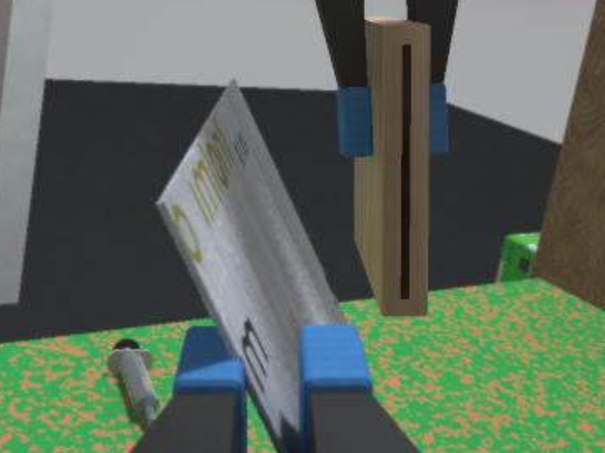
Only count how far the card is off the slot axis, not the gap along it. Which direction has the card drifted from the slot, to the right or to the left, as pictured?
It has drifted to the left.
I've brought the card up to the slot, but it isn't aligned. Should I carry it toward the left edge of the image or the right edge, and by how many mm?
The right edge, 24.7 mm
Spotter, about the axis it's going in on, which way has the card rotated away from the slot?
Counterclockwise
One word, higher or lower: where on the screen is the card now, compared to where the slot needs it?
lower
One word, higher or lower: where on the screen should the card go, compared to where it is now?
higher
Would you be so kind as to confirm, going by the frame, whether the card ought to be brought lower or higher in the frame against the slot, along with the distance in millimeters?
Higher, 2.4 mm
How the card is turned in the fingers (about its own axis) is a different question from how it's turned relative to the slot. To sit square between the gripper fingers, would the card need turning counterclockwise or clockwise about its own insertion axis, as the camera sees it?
Clockwise
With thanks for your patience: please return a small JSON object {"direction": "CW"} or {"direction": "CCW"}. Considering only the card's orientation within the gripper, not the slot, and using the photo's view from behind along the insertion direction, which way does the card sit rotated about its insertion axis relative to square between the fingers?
{"direction": "CCW"}
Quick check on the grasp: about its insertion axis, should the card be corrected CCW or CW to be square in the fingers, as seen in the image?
CW
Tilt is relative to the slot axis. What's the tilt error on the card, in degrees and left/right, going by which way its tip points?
3° right
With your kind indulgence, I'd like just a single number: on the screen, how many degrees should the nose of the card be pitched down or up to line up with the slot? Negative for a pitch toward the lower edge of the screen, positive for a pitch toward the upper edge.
-3°
